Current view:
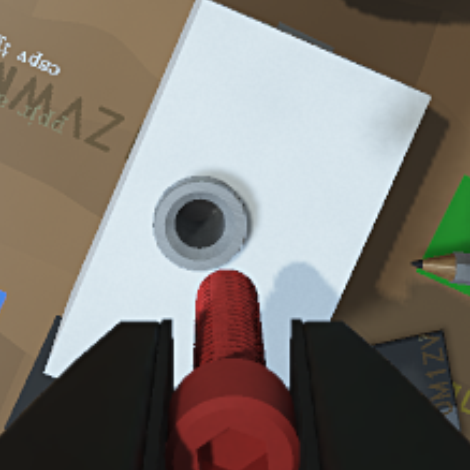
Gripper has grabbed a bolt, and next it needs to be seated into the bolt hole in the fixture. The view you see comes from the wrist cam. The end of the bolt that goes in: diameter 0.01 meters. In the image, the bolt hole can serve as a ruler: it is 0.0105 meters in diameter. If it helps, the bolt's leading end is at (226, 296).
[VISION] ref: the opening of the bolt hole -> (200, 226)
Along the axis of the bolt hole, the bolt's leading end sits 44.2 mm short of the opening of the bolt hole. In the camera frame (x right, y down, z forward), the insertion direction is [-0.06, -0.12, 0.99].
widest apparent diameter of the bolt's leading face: 60 px
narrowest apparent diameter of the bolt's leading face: 56 px
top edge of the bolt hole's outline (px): (200, 201)
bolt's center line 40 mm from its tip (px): (232, 437)
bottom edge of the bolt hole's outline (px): (200, 251)
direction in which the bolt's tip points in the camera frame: [-0.02, -0.21, 0.98]
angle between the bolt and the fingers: 7 degrees
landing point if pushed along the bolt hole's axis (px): (215, 225)
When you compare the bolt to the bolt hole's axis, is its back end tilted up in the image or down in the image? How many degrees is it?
down, 5 degrees
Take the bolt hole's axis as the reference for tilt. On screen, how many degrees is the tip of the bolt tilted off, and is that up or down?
5°, up
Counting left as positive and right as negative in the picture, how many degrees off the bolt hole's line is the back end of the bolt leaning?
2°
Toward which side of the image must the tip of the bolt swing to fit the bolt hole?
Left
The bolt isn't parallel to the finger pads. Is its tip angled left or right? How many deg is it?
left, 1 degree
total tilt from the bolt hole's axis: 5 degrees
